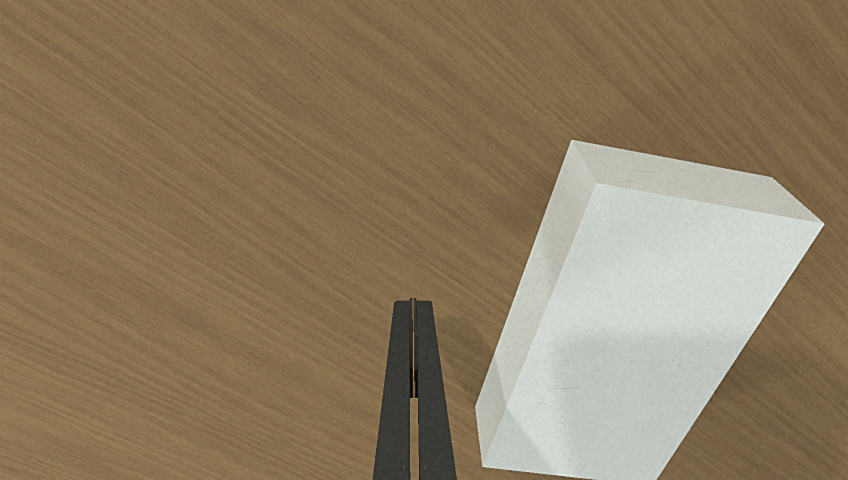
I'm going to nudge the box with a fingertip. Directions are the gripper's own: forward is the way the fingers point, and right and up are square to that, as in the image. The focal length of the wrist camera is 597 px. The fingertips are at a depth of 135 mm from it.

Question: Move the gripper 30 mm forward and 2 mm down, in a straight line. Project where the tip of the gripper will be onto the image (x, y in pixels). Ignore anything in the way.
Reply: (412, 240)

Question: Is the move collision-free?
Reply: No

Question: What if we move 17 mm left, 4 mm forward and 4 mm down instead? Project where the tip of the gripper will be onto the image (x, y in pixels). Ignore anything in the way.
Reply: (342, 313)
